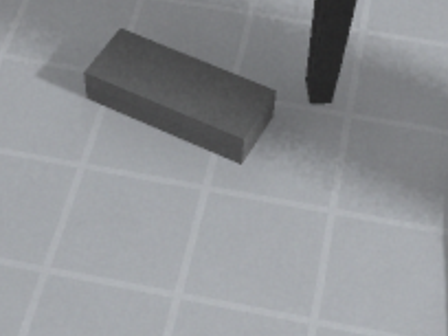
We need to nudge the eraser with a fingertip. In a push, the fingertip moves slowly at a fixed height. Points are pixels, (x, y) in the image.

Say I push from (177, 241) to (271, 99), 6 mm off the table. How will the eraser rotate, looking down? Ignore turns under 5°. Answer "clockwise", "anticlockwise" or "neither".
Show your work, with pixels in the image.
In the image, it goes mostly up.
The center of mass is at (179, 94).
The push's line passes right of the center of mass.
Pushing up, right of the center of mass, turns it counterclockwise.
Answer: anticlockwise
